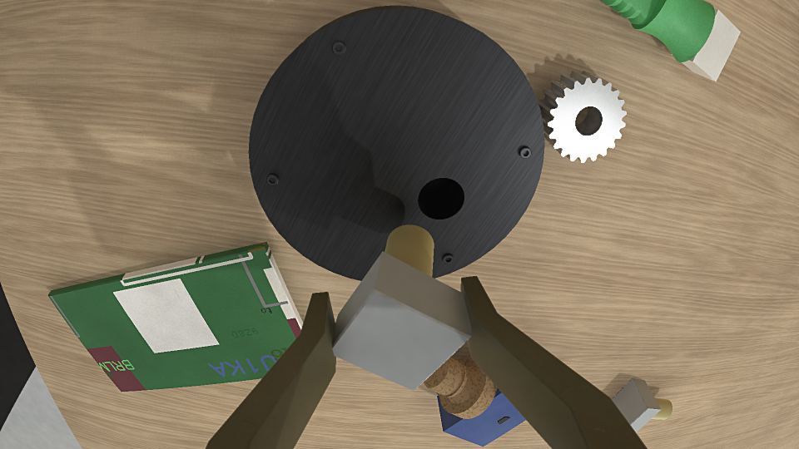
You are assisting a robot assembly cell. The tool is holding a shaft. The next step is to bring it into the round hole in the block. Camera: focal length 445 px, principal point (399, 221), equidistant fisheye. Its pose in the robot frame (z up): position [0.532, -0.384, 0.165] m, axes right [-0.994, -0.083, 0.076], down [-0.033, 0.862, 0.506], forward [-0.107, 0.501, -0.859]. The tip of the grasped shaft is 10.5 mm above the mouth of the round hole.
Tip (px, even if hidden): (410, 241)
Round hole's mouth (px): (441, 199)
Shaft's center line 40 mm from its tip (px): (399, 321)
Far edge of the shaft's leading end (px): (414, 255)
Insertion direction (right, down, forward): [-0.08, -0.51, 0.86]
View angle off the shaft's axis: 34°
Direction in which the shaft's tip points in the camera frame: [0.10, -0.52, 0.85]
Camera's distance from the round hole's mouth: 16.1 cm
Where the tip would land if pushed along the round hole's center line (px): (408, 226)
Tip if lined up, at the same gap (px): (446, 213)
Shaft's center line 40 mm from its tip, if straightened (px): (424, 319)

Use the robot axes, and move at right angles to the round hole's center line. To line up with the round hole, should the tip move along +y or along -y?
-y

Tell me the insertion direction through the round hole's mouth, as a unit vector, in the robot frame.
[0.00, 0.00, -1.00]

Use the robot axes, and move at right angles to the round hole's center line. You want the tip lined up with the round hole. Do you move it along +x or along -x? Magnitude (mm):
-x, 11 mm

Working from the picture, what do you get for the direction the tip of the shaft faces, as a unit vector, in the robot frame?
[-0.17, -0.03, -0.98]

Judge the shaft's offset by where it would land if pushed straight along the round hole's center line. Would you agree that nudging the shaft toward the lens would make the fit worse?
No

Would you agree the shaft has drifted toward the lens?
No

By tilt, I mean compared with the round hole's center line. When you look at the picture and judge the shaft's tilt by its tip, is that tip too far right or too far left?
The tip is too far right.
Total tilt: 10°
